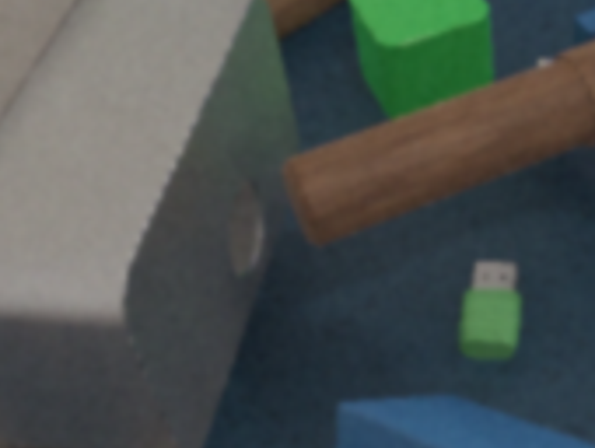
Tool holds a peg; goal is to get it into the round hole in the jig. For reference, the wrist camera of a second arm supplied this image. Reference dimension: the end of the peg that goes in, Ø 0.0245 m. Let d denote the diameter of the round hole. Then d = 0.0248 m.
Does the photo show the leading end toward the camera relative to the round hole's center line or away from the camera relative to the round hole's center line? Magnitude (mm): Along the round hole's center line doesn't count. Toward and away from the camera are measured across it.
Can't tell exactly from this view: probably between 18.0 mm toward and 5.0 mm toward. I'd look again from closer, or from another side.
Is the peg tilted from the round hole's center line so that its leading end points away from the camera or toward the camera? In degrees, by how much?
toward, 24 deg
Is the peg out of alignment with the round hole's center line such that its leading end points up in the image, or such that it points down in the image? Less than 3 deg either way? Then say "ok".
down
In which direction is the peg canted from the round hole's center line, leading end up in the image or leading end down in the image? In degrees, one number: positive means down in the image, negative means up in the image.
24
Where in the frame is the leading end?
[296, 205]
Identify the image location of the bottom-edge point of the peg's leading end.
[309, 242]
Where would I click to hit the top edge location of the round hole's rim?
[249, 182]
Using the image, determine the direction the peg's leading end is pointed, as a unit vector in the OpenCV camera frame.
[-0.91, 0.35, -0.23]
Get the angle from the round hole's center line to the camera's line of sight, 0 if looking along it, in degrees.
71 deg
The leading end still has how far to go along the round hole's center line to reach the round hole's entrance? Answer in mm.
16.2 mm
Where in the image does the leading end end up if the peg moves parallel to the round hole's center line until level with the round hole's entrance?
[237, 202]
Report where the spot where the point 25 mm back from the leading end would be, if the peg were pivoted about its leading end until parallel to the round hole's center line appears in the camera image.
[389, 210]
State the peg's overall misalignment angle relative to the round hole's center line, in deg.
33 deg
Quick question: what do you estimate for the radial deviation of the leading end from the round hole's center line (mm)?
10.8 mm
